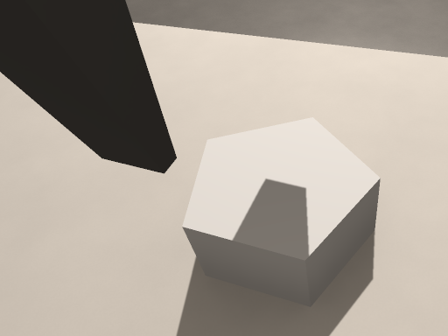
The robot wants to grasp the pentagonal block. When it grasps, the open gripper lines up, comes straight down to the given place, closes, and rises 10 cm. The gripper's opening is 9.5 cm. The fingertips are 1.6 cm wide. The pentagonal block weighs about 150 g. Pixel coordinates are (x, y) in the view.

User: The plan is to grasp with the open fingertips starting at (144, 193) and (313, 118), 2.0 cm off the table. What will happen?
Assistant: It slips out as the fingers close.
